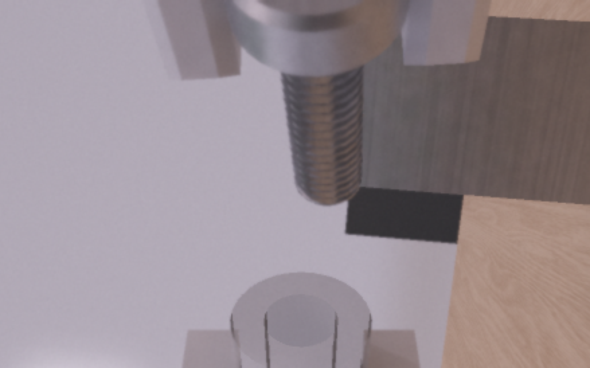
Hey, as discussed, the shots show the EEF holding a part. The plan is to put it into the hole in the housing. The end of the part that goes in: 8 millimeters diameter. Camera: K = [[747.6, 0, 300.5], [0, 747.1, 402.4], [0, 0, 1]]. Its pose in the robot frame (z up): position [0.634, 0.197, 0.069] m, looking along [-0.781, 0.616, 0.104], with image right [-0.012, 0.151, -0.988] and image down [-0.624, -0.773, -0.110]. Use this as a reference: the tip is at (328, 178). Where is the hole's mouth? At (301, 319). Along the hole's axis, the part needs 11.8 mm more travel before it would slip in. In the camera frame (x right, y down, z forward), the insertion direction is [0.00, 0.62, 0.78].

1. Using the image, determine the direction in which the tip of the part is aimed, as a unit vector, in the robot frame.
[-0.93, 0.37, 0.00]

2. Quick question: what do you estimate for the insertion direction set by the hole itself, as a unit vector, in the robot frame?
[-1.00, 0.00, 0.01]

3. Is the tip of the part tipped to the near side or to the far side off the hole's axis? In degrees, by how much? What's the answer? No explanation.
far side, 21°

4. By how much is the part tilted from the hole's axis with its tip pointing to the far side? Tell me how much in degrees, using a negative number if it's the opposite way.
21

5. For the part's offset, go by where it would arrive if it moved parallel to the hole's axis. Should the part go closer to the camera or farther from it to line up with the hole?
Closer

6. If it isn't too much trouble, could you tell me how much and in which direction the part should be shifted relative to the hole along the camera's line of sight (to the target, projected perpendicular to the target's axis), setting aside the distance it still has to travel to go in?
11.3 mm toward the camera

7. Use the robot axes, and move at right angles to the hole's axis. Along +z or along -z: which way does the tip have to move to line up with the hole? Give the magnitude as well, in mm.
+z, 1.5 mm

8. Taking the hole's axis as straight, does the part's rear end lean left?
yes

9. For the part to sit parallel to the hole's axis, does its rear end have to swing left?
no
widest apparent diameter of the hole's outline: 73 px
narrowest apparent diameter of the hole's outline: 52 px
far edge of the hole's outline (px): (301, 294)
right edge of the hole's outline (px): (337, 320)
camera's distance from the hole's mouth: 8.9 cm
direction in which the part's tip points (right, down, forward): [0.07, 0.30, 0.95]
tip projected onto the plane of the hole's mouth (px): (325, 257)
